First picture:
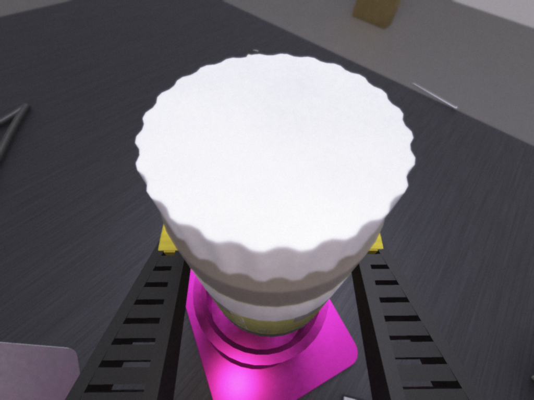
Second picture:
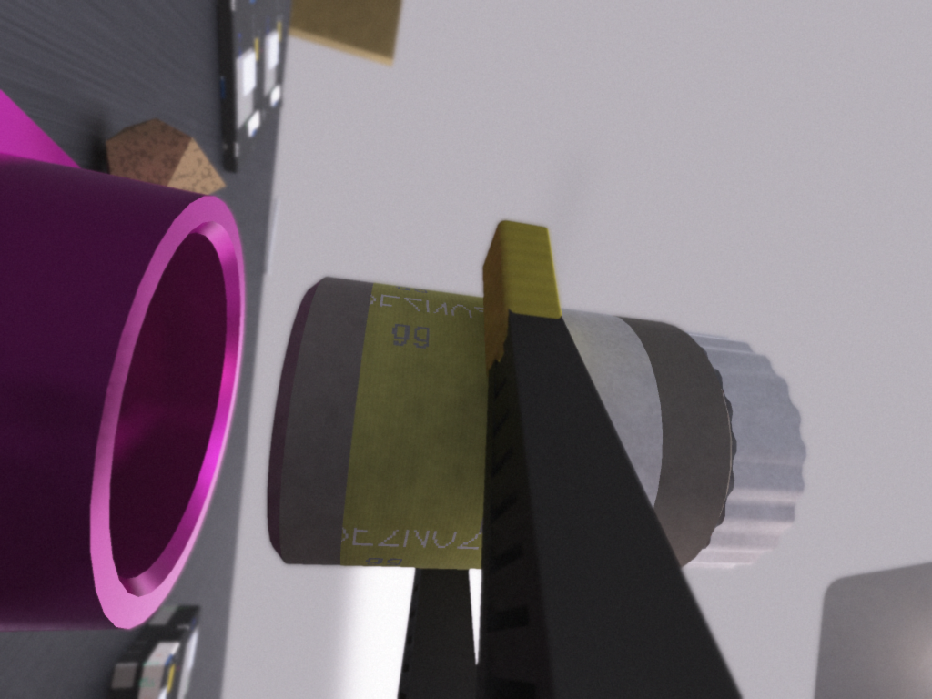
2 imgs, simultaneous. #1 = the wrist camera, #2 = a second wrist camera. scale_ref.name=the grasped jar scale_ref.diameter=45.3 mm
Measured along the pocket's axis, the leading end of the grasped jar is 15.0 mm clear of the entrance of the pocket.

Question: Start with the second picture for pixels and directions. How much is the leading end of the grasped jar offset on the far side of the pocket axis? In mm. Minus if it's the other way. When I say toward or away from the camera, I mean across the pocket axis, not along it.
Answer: 1.7
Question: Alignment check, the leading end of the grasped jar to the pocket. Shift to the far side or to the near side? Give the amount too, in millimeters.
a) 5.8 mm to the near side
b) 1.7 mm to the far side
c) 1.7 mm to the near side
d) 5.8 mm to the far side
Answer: c
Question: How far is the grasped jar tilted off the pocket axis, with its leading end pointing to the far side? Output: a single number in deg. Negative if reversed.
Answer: 5
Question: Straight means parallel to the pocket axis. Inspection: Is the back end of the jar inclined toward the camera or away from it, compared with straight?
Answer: The back end is inclined 5° toward the camera.
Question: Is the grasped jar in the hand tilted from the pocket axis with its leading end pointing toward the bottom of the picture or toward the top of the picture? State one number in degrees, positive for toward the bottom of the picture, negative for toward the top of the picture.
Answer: 1
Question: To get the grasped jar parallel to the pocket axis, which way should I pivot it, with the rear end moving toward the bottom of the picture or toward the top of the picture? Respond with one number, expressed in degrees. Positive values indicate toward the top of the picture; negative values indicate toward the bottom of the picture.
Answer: -1
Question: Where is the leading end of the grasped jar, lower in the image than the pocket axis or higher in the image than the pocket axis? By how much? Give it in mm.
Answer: 0.6 mm lower
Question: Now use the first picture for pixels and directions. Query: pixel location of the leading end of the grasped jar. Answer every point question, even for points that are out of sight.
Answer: (269, 274)
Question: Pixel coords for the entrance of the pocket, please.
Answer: (262, 285)
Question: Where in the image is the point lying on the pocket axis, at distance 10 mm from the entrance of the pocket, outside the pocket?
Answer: (264, 278)
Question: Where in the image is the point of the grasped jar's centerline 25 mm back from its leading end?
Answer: (270, 249)
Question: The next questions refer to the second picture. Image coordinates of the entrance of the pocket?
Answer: (196, 398)
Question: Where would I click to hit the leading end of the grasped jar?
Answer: (300, 412)
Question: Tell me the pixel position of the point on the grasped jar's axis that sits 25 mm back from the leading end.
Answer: (449, 424)
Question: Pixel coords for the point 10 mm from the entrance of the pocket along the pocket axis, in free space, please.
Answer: (266, 405)
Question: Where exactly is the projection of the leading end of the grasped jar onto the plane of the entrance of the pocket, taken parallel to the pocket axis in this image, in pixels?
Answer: (198, 402)
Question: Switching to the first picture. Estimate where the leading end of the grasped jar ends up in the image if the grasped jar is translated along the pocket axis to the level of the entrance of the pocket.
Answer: (266, 285)
